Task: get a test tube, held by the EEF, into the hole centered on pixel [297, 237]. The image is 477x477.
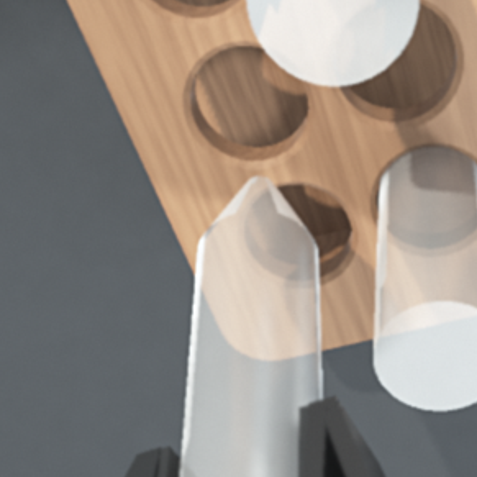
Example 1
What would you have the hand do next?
Tilt the test tube's rear end 7 deg left and 11 deg towards the camera, pivoting on its tip. Shift the test tube 8.1 mm right and 11.9 mm away from the camera. Then guide it straight in.
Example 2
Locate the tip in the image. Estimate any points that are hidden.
(260, 187)
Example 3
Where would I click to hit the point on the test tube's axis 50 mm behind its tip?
(254, 417)
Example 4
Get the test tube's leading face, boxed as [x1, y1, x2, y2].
[246, 176, 274, 198]
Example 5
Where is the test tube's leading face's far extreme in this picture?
(258, 198)
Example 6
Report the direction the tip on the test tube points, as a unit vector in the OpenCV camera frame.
[-0.03, -0.79, 0.61]
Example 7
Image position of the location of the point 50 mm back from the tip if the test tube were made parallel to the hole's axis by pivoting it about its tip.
(219, 362)
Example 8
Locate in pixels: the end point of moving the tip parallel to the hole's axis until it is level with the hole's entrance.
(264, 169)
